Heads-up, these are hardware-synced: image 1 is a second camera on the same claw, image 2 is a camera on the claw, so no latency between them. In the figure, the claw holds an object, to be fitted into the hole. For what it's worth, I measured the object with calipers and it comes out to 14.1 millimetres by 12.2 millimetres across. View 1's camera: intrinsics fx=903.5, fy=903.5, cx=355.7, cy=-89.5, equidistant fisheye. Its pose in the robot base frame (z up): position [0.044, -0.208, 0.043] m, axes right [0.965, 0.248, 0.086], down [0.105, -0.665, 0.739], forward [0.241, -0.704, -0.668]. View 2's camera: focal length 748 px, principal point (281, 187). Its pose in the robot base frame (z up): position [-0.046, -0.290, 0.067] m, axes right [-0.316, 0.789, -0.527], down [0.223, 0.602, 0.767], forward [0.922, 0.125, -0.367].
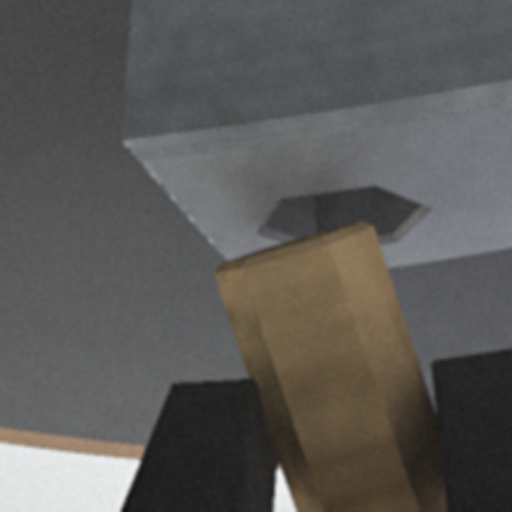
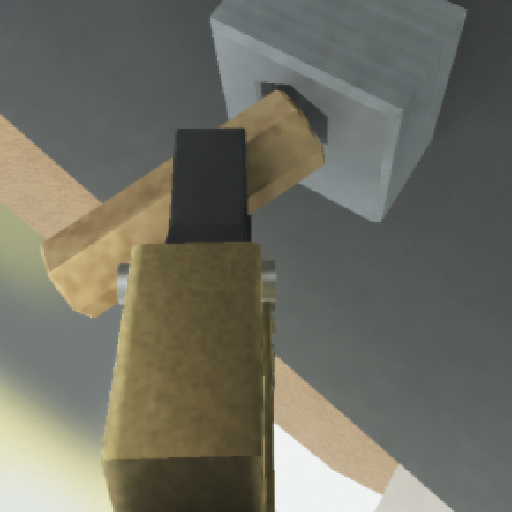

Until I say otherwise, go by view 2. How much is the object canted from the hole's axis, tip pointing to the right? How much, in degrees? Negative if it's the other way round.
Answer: 21
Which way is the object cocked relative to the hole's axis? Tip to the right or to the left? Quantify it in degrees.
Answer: Right, 21°
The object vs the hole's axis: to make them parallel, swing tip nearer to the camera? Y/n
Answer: No
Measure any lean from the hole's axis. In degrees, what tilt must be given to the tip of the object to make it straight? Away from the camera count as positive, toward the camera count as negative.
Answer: +18°
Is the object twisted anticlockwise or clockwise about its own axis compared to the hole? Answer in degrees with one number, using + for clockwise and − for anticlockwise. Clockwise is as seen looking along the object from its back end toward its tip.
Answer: 3
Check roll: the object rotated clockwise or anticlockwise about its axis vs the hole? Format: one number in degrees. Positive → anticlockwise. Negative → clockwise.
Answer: -3
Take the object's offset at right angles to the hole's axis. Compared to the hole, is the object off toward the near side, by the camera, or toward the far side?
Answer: Toward the near side, 5.1 mm.
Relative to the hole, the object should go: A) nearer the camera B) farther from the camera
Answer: B
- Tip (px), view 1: (290, 243)
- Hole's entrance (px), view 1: (343, 222)
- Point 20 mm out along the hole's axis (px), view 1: (363, 441)
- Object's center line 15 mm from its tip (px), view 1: (345, 406)
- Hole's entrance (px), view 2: (291, 113)
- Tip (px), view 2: (304, 125)
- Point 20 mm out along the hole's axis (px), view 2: (224, 207)
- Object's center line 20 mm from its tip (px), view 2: (197, 196)
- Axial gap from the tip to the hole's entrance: 3.0 mm
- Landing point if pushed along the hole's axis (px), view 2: (314, 111)
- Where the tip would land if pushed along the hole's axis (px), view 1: (289, 210)
